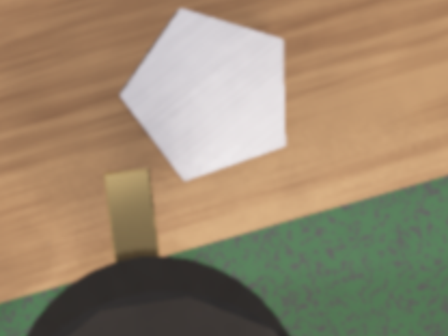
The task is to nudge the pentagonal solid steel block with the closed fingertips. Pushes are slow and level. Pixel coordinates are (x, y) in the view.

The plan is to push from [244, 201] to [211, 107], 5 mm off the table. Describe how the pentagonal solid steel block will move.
It slides along with almost no turn.
